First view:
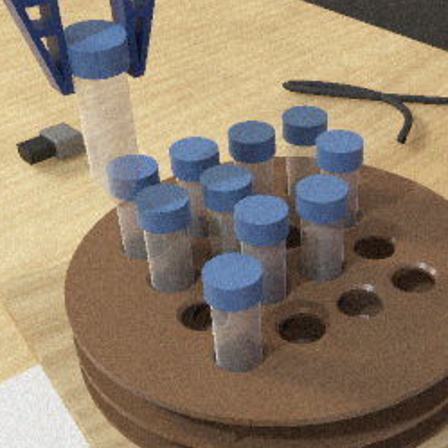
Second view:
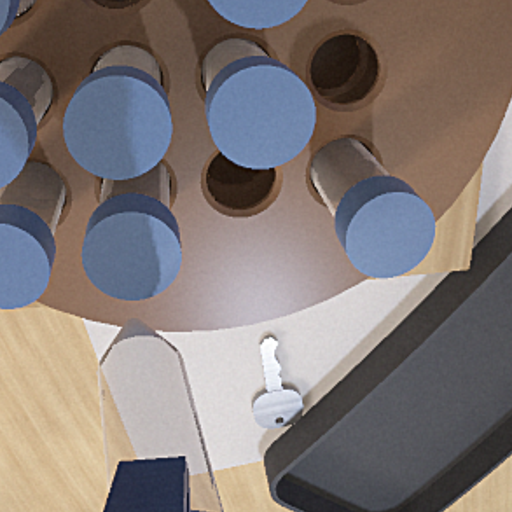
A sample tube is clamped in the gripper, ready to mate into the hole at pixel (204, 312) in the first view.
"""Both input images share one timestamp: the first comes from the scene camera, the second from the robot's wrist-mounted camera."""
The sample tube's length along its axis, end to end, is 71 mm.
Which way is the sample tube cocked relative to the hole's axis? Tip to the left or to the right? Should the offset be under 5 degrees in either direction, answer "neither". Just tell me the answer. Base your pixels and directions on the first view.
neither
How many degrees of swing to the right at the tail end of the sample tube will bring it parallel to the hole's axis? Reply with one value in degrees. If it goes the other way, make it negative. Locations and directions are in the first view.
-1
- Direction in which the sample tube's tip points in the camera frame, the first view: [-0.07, 0.71, 0.71]
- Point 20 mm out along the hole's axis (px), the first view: (199, 273)
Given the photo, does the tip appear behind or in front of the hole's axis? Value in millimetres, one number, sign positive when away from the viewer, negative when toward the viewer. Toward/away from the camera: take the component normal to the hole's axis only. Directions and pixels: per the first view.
+22.0
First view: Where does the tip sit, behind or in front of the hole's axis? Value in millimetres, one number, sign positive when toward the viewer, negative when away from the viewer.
-22.0
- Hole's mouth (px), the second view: (242, 180)
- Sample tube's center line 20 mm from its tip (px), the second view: (143, 384)
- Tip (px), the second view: (133, 326)
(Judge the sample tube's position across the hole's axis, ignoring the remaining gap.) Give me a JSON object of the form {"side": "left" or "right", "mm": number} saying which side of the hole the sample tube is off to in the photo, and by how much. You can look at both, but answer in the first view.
{"side": "left", "mm": 25.4}
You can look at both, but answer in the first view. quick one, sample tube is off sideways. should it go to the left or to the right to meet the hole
to the right
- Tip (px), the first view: (121, 204)
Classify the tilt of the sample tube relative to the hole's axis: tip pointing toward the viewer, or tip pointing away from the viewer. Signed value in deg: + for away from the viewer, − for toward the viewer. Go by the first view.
+6
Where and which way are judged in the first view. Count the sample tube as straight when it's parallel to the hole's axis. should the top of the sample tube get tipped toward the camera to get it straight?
no
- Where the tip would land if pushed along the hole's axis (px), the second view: (137, 242)
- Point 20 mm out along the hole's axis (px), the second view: (252, 210)
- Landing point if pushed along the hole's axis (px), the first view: (136, 288)
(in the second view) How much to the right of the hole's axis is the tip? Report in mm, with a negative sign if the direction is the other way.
-30.3
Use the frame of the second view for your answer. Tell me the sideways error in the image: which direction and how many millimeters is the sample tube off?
Left, 30.3 mm
